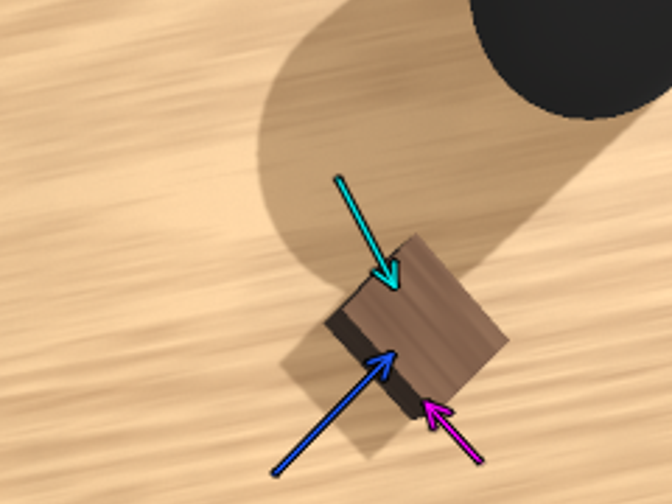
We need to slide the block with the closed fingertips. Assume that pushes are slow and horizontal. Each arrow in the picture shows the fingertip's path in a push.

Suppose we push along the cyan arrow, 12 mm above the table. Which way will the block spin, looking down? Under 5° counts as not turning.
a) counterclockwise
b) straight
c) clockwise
b
